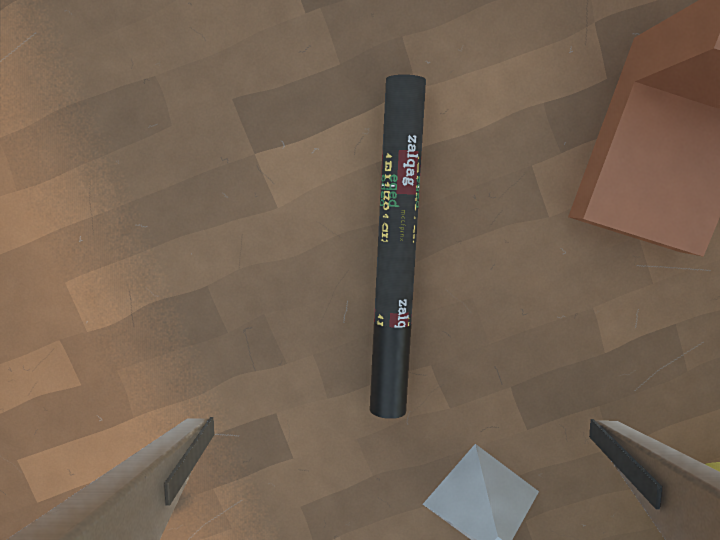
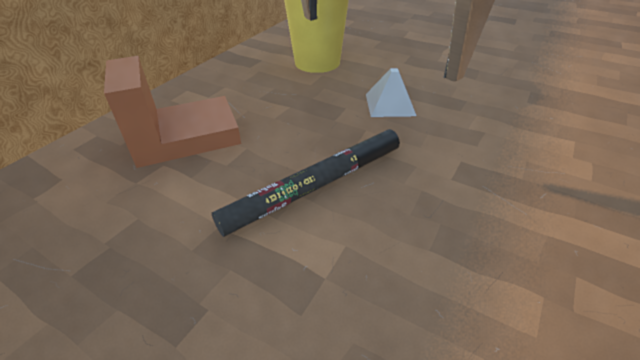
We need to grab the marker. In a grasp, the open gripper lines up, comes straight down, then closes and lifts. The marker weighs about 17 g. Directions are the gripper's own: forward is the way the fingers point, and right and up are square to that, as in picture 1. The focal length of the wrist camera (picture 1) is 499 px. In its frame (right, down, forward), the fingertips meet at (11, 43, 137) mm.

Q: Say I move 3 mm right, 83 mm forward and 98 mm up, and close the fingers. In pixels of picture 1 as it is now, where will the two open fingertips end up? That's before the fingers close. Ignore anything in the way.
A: (272, 108) and (523, 108)

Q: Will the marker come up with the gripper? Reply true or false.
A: true

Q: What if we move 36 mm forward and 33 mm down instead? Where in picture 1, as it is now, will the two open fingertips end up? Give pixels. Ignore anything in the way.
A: (248, 467) and (537, 469)

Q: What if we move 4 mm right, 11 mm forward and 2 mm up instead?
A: (239, 403) and (588, 405)

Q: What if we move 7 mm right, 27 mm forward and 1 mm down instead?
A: (260, 392) and (574, 393)
